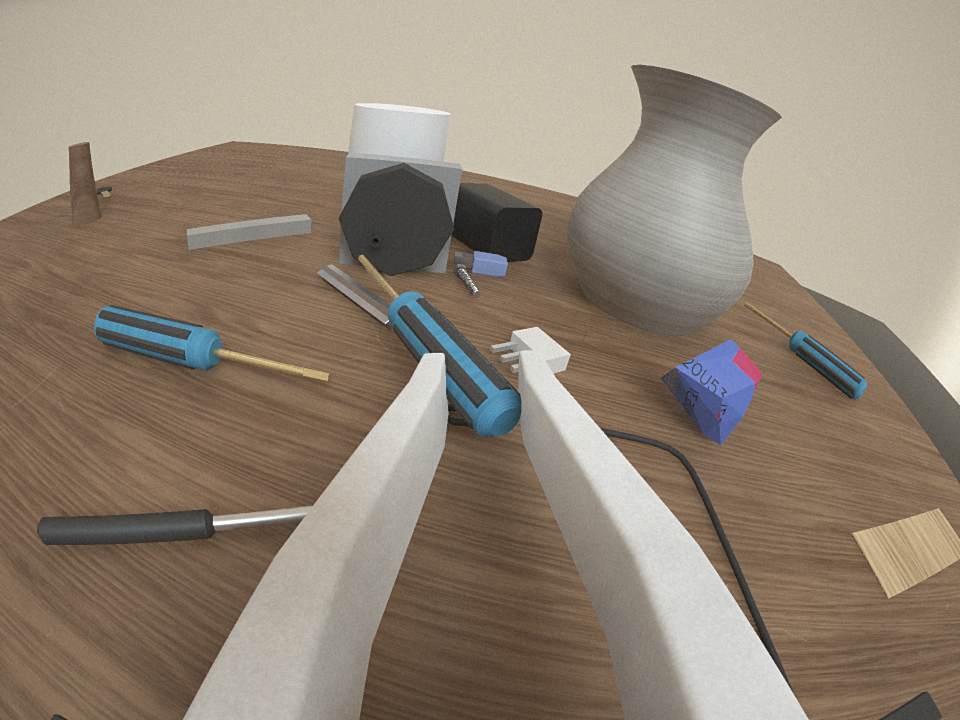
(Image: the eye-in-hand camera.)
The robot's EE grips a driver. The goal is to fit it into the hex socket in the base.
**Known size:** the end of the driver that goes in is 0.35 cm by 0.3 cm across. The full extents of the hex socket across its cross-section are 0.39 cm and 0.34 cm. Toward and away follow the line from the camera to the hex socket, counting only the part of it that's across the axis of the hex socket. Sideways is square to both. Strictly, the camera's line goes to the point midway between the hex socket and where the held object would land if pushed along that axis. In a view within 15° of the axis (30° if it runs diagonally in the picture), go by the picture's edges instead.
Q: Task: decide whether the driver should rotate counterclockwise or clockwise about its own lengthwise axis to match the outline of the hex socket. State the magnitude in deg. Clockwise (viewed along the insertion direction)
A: Can't tell exactly from this view: probably between 28° clockwise and 12° counterclockwise. A closer look or another angle would help.

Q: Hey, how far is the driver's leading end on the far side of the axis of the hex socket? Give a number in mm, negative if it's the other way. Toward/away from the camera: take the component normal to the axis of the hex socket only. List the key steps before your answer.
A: Tip at (361, 257), hex socket at (375, 241)
Gap along the axis ≈ 36.3 mm
Pushed straight in, it lands at (369, 233)
Its miss has a component of 6.6 px closer to the camera
Scale that way ≈ 1.69 px/mm
Offset = 6.6 / 1.69 = 3.9 mm
Answer: -3.9

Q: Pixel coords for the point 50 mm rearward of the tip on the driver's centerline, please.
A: (403, 306)

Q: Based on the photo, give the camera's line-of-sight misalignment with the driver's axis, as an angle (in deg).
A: 31°

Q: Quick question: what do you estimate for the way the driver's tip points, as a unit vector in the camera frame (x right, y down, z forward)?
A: [-0.53, -0.55, 0.64]

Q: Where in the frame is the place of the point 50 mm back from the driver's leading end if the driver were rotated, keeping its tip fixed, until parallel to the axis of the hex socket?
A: (346, 306)
